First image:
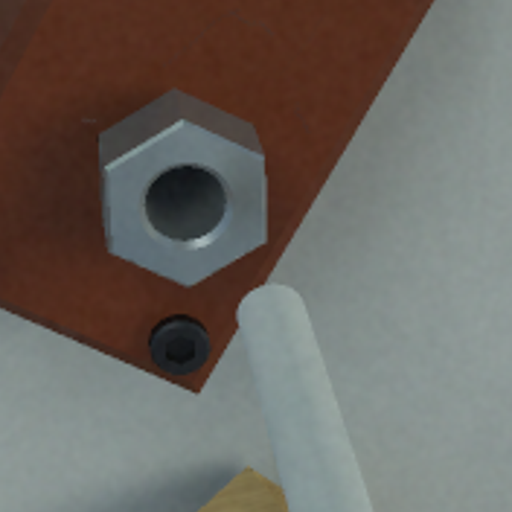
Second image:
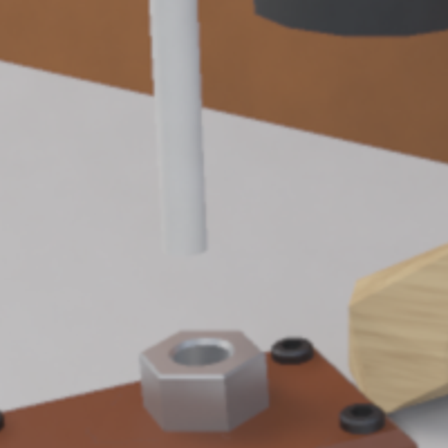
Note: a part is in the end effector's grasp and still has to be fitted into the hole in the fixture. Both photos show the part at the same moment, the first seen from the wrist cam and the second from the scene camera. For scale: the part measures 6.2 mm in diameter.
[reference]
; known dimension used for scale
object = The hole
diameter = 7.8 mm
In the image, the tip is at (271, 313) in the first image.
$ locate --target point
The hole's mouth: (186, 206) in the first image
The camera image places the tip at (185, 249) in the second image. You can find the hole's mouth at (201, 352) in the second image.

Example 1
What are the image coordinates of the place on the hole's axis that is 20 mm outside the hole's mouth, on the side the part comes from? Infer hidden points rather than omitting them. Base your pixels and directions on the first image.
(211, 306)
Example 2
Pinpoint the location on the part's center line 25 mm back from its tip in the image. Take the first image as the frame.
(323, 487)
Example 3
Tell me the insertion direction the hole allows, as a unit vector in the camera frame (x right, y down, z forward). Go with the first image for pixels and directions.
[-0.02, -0.32, 0.95]
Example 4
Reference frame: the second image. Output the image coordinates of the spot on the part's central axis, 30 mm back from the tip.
(174, 33)
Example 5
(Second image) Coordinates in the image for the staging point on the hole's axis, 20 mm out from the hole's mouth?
(188, 215)
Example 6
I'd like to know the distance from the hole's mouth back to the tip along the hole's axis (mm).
11.9 mm
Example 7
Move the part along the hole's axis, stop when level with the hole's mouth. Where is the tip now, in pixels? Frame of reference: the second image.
(192, 328)
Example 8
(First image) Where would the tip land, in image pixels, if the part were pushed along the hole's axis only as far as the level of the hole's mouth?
(253, 254)
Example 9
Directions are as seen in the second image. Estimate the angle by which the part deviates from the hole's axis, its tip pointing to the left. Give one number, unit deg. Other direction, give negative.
2
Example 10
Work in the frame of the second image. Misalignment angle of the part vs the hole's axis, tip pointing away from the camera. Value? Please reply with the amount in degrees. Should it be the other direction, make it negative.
-4
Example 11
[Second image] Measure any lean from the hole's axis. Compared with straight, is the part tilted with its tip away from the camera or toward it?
It's tilted with its tip toward the camera.
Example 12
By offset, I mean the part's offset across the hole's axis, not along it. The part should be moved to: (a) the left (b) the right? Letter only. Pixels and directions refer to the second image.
b
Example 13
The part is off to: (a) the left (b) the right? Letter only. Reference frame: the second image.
a
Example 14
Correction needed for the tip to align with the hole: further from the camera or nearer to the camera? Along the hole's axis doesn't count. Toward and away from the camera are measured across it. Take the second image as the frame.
Nearer
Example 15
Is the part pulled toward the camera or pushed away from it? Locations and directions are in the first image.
pushed
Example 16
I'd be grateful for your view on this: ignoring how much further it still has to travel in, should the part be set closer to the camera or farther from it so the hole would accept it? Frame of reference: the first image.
closer
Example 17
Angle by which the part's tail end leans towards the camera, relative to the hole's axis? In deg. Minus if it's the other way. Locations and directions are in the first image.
-5
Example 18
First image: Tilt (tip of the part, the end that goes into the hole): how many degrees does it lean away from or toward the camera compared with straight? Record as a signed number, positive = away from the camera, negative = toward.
-5°
